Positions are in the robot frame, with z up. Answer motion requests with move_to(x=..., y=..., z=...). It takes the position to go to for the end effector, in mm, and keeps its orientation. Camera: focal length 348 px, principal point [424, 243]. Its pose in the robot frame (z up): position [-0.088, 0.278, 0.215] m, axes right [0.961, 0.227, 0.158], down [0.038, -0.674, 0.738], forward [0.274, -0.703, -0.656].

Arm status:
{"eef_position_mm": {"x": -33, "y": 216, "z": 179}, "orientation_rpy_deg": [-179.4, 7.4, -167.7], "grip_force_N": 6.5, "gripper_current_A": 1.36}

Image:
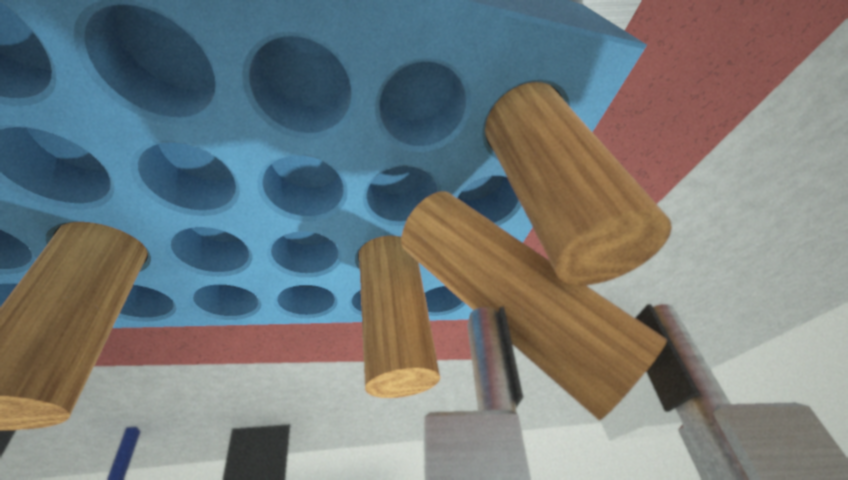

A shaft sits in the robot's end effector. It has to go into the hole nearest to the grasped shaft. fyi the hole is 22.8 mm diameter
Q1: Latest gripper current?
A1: 1.36 A

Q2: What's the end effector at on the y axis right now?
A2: 216

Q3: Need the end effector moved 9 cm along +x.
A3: move_to(x=57, y=216, z=179)

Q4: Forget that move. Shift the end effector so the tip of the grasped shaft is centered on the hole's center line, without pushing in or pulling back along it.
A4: move_to(x=-40, y=216, z=179)
